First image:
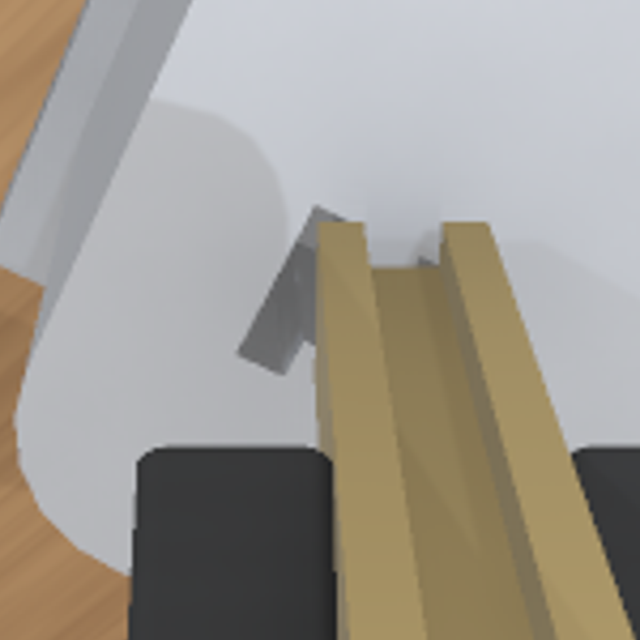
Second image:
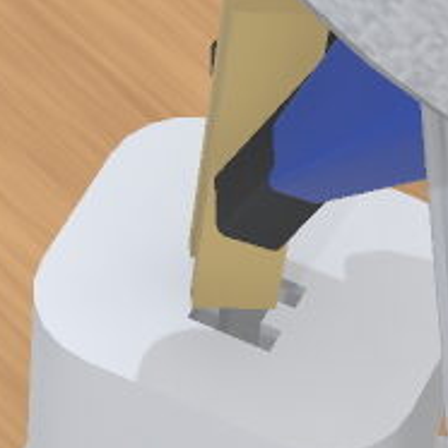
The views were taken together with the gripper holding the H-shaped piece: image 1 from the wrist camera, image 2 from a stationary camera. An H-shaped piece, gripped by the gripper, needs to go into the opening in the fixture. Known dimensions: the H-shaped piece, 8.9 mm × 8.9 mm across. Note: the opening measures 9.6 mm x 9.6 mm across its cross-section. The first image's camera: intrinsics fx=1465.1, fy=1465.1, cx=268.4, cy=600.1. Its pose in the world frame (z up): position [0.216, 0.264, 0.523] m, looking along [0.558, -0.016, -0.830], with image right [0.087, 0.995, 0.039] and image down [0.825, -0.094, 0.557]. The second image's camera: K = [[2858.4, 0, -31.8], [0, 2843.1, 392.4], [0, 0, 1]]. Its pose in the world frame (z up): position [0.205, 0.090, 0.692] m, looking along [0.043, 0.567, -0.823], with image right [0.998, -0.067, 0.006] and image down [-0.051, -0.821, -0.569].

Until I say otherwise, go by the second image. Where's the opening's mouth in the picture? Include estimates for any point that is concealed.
(247, 302)
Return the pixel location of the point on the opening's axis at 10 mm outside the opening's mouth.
(255, 245)
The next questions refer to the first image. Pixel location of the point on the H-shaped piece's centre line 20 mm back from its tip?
(432, 488)
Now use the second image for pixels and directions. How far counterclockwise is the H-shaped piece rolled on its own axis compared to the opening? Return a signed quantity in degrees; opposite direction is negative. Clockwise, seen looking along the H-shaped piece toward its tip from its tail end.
27
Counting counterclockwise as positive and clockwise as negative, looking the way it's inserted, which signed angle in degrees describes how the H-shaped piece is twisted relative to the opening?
27°
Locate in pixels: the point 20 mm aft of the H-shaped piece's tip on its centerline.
(250, 161)
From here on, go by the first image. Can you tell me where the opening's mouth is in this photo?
(351, 317)
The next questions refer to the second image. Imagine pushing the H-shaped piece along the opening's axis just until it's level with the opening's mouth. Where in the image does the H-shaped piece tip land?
(230, 284)
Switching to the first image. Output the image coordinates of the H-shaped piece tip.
(398, 302)
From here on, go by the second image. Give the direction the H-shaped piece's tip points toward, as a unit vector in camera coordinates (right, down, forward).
[-0.02, 0.54, 0.84]
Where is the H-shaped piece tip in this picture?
(232, 273)
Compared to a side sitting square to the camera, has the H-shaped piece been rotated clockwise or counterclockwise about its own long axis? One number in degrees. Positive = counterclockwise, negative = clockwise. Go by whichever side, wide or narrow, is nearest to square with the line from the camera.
9
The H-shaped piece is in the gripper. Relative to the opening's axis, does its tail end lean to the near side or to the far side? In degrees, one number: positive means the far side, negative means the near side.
-2
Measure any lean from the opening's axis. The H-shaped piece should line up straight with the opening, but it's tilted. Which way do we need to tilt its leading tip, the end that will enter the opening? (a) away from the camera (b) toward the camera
b
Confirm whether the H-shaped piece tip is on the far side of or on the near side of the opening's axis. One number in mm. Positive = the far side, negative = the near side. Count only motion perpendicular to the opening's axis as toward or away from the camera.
2
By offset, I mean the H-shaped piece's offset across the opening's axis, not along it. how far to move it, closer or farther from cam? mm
closer, 2 mm
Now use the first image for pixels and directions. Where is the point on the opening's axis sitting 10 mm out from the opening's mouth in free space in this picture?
(368, 397)
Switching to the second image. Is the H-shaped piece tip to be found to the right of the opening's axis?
no
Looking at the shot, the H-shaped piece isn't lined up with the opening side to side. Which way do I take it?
Right
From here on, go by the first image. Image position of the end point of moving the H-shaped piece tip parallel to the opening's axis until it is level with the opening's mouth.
(394, 288)
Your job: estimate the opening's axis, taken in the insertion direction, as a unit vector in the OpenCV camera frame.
[-0.04, -0.56, 0.83]
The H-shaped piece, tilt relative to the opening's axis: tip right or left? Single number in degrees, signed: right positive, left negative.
2
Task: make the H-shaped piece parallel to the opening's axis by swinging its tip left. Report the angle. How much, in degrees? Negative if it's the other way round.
2
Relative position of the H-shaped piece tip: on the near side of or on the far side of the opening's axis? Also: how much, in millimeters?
1 mm to the near side
